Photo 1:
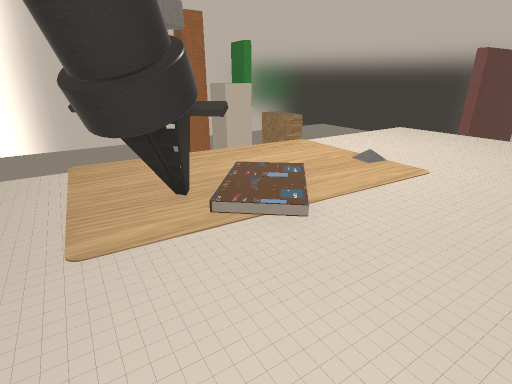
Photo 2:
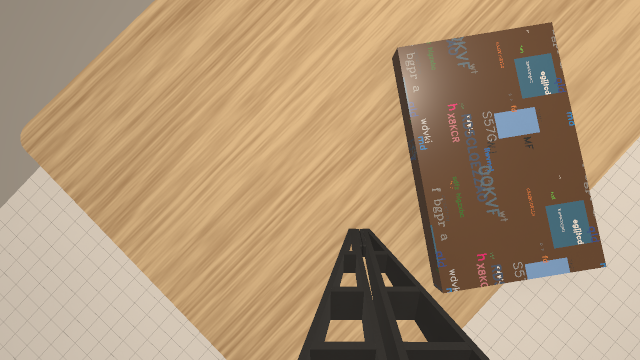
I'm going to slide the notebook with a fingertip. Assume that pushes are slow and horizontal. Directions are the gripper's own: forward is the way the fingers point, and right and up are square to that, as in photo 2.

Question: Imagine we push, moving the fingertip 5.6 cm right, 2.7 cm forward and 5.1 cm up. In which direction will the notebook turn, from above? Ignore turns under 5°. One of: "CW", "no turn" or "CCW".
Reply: CW

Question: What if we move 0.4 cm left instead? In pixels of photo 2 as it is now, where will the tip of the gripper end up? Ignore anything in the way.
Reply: (351, 234)
